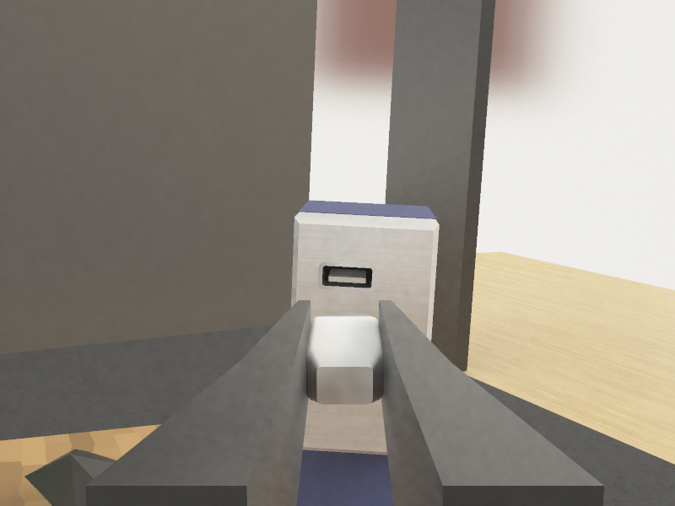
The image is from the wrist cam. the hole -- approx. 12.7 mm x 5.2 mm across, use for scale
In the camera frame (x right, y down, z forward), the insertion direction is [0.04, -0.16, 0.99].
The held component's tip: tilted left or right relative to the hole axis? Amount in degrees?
Left, 2 degrees
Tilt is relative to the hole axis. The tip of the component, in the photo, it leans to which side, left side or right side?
left
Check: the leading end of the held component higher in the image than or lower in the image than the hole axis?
Lower
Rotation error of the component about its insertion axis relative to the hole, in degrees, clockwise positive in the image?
-3
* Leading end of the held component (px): (344, 324)
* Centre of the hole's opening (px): (347, 276)
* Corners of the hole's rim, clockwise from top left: (322, 265), (372, 268), (371, 288), (322, 285)
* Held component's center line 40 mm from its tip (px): (344, 380)
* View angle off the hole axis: 11 degrees
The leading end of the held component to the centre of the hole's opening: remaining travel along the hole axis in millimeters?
Unclear when looking along the axis: probably 6 to 26 mm. A side view would settle it.
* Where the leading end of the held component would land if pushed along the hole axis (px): (347, 306)
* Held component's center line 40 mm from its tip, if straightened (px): (336, 377)
